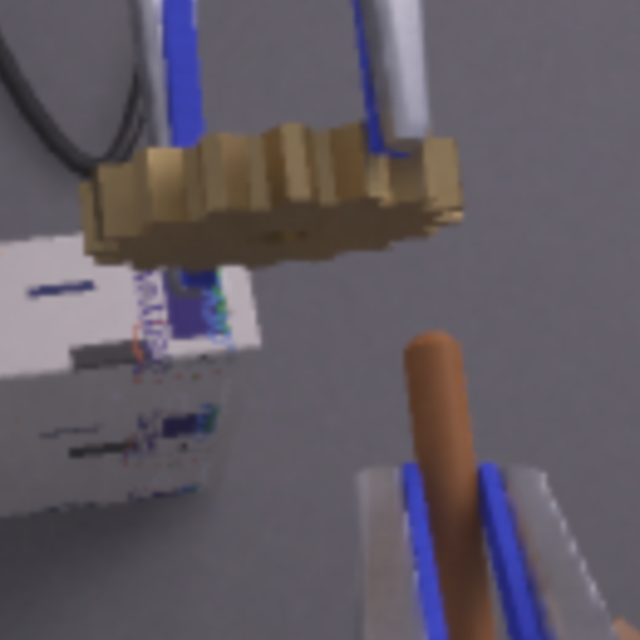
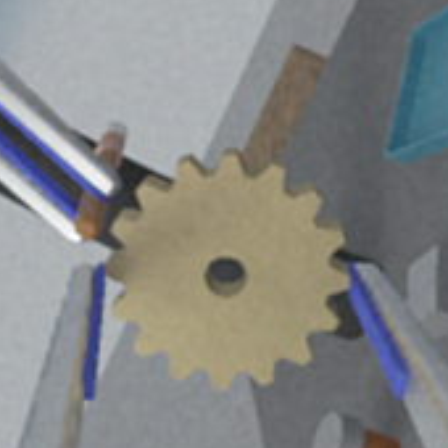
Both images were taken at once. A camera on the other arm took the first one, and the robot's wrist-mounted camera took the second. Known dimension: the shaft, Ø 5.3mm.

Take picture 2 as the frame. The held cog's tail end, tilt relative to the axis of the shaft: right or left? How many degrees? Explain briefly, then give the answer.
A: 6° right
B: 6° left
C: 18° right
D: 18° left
Leading end at (228, 264)
10 mm back along its center line: (224, 281)
If it were straight, that would be at (230, 285)
The difference has a component of 6.3 px left
At about 6.23 px/mm, that's 6.3 / 6.23 = 1.0 mm
Its tail end leans asin(1.0 / 10) = 6° that way, so its leading end points right
Final answer: B
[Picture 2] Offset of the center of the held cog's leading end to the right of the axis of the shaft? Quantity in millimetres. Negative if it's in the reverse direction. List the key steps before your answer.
Leading end at (228, 264), shaft at (86, 229)
Gap along the axis ≈ 17.2 mm
Pushed straight on, it lands at (224, 231)
Its miss has a component of 137.4 px right
Scale that way ≈ 5.37 px/mm
Offset = 137.4 / 5.37 = 25.6 mm
Final answer: 25.6
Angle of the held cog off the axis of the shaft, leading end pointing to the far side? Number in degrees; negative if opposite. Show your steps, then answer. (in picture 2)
If it were straight, the held cog would be seen about 21° from end-on
It's seen about 17° from end-on
Its tail end leans 21 - 17 = 4° to the near side, so its leading end points to the far side
Final answer: 4
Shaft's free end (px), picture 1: (429, 335)
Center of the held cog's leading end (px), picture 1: (275, 237)
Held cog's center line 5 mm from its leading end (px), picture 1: (270, 191)
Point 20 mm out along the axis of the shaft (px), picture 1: (404, 129)
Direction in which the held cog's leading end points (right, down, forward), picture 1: [0.11, 0.98, -0.19]
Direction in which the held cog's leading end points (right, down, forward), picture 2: [0.11, -0.13, 0.99]
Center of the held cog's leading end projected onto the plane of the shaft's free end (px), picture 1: (292, 398)
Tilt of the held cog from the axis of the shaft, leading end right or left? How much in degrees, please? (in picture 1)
0°
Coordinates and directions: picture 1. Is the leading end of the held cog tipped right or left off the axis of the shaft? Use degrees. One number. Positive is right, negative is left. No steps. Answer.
0
